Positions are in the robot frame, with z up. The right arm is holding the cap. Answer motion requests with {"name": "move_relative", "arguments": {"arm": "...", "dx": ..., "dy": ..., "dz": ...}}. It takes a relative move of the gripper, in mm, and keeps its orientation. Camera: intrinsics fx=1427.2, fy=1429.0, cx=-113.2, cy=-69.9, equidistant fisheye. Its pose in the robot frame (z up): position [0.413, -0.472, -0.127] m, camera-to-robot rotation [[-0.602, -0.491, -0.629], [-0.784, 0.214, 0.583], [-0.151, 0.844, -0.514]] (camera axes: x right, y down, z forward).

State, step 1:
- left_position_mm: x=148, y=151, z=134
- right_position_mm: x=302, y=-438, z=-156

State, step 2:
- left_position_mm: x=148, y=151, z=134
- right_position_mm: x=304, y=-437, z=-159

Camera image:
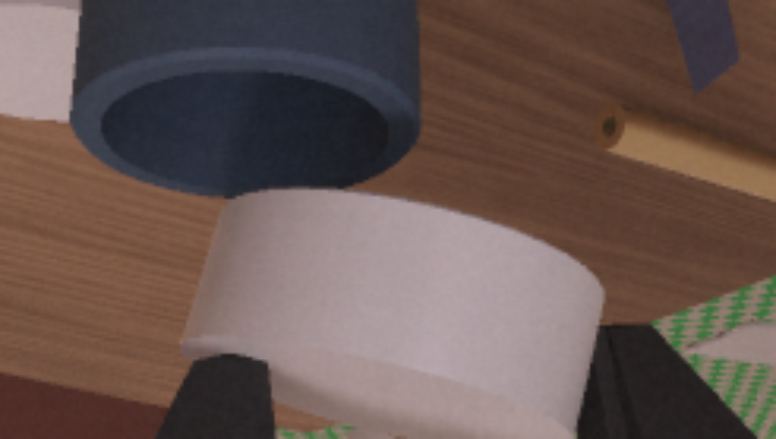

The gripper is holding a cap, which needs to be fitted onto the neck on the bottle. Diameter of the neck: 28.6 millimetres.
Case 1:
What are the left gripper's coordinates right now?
x=148, y=151, z=134

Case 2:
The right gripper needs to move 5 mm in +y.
{"name": "move_relative", "arguments": {"arm": "right", "dx": 0, "dy": 5, "dz": 0}}

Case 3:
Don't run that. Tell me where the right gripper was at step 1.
x=302, y=-438, z=-156

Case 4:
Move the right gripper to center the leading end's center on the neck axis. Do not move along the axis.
{"name": "move_relative", "arguments": {"arm": "right", "dx": 11, "dy": 10, "dz": 0}}
